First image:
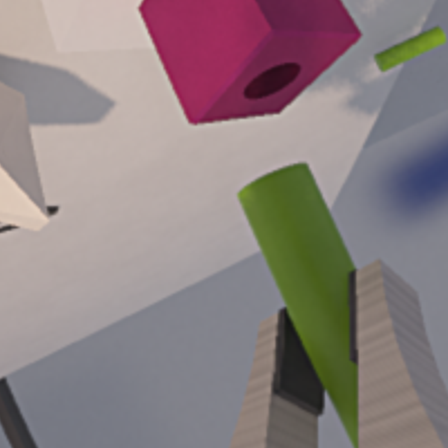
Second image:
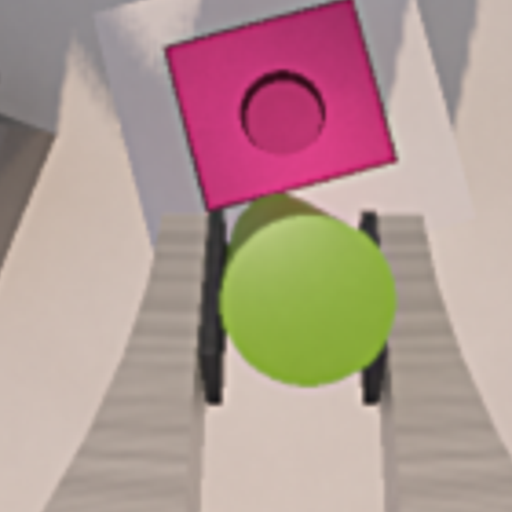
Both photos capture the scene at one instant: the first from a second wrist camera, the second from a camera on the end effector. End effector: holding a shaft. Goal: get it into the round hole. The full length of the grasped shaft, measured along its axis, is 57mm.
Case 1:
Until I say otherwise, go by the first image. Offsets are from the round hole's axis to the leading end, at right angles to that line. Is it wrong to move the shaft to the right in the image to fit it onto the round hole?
No

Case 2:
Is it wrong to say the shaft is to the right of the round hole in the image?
Yes

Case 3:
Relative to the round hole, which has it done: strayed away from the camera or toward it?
toward

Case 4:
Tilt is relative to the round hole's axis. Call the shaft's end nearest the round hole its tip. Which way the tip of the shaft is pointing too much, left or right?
It points too much to the right.
